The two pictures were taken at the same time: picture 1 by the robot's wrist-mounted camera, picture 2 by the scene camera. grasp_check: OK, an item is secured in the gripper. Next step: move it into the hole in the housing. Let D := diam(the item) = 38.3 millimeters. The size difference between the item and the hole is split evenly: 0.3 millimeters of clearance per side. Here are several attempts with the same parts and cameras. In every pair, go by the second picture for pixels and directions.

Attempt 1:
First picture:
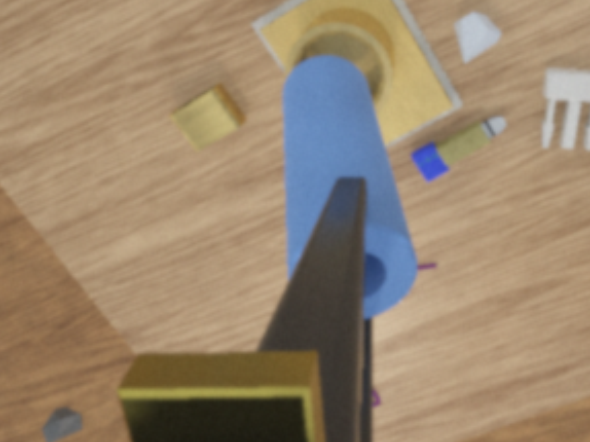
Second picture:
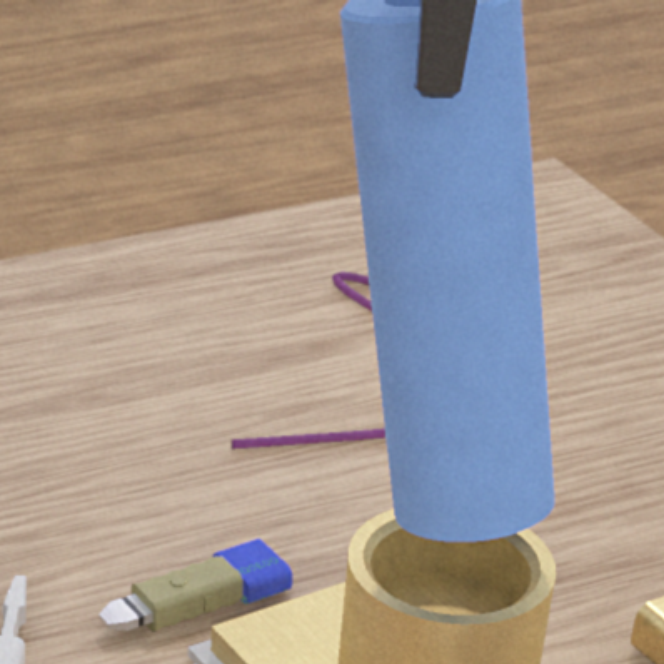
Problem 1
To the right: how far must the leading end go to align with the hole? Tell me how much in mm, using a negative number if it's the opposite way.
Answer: -3.5
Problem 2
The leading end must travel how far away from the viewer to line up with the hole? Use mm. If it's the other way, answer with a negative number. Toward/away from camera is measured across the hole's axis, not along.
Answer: -5.6
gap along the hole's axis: 12.9 mm

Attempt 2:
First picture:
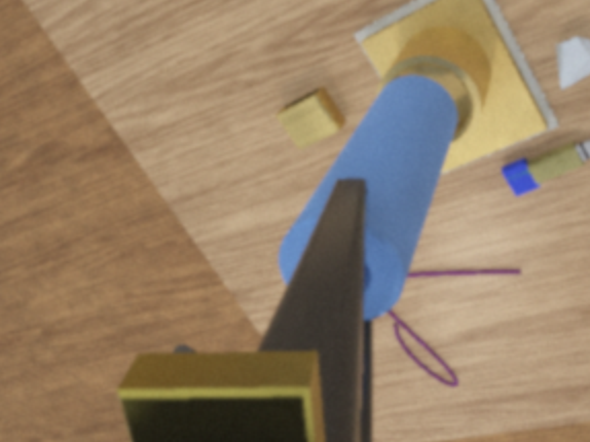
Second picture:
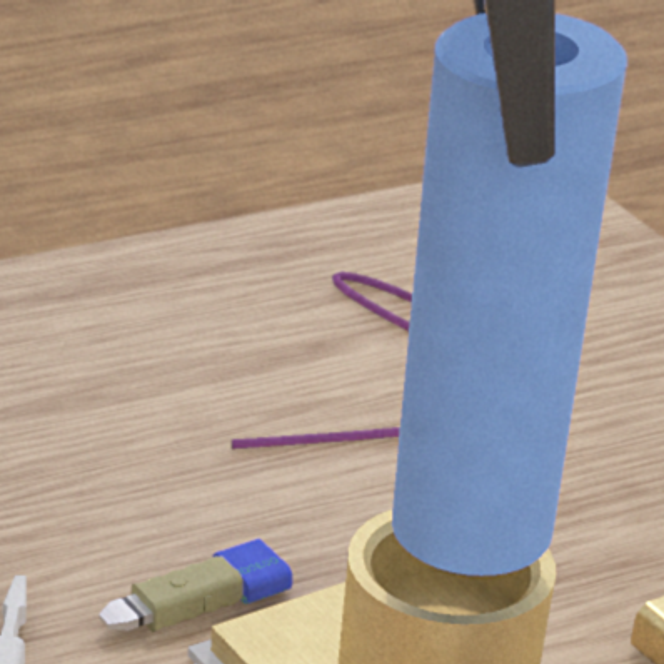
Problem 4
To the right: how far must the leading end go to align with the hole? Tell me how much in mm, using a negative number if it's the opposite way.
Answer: -3.6
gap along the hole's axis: 10.9 mm

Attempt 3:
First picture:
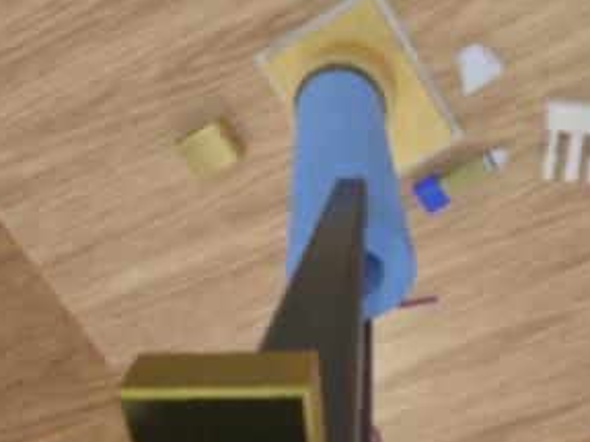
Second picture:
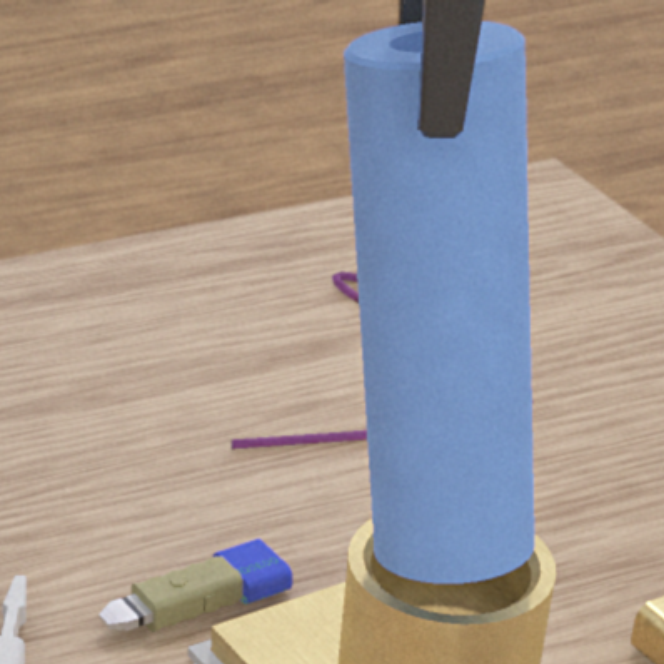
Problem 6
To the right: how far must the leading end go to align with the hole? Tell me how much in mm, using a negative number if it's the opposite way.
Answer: -0.1
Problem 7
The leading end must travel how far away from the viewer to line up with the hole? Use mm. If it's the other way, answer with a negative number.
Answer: 0.0
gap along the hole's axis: 4.6 mm

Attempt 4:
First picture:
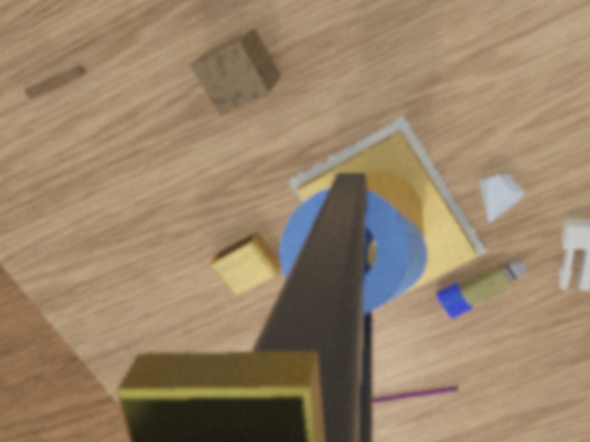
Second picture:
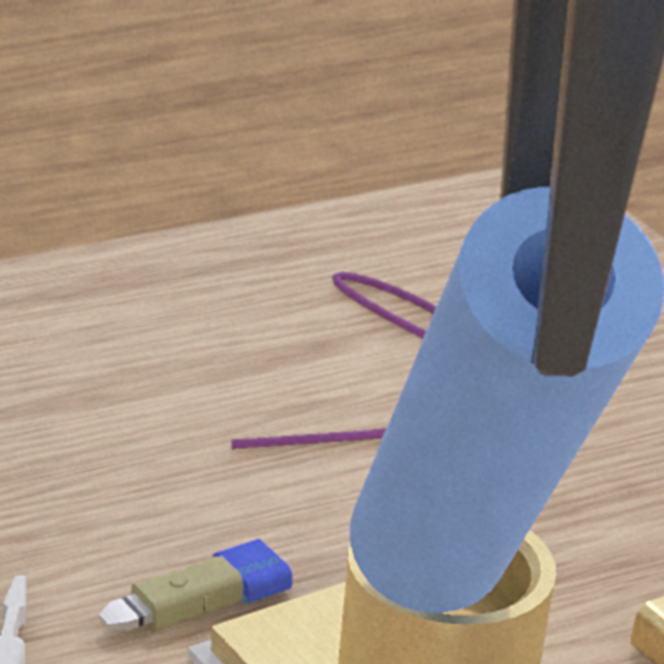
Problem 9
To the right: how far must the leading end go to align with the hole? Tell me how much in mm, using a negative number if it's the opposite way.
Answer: 6.0
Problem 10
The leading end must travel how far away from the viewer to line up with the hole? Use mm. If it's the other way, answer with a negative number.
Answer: 5.8
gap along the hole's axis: 10.0 mm

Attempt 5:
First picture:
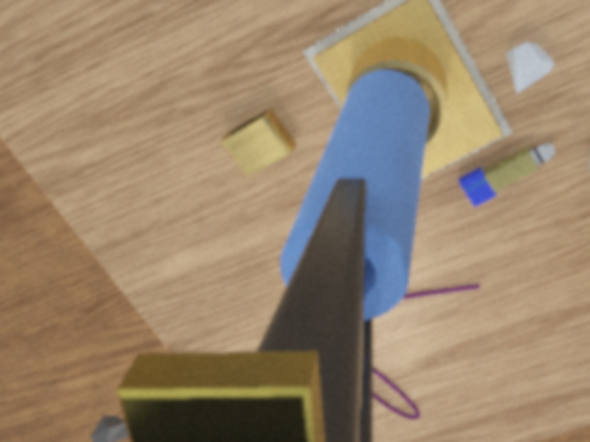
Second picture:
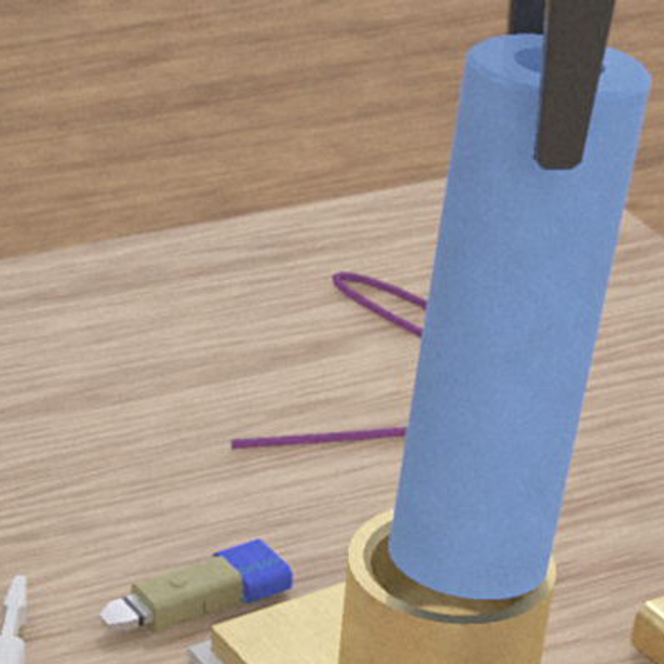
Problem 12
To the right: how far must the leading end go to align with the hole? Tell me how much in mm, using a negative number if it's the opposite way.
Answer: -3.7
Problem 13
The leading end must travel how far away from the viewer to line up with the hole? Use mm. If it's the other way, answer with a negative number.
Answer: 2.2
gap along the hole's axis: 3.8 mm
